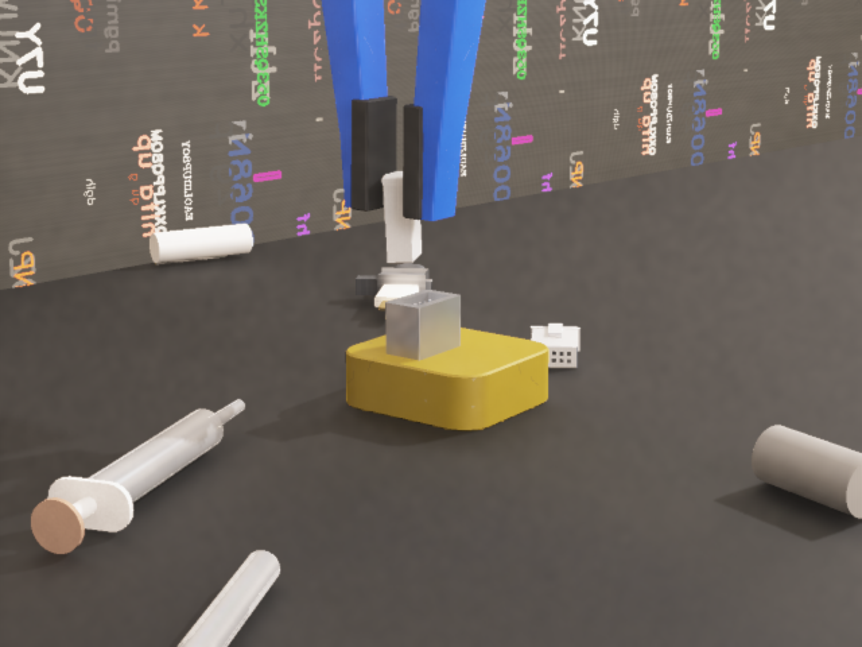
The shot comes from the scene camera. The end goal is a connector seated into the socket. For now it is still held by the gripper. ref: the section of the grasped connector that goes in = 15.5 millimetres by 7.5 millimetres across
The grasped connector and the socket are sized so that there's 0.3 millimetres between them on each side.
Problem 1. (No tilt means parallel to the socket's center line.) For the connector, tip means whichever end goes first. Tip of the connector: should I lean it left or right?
Left.

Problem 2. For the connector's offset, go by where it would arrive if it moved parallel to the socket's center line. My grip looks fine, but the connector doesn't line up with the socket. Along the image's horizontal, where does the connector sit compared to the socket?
To the left of it.

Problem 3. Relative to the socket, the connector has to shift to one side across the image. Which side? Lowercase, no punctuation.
right

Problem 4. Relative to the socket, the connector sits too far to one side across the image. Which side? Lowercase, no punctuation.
left

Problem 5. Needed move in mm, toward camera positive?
-8.8 mm
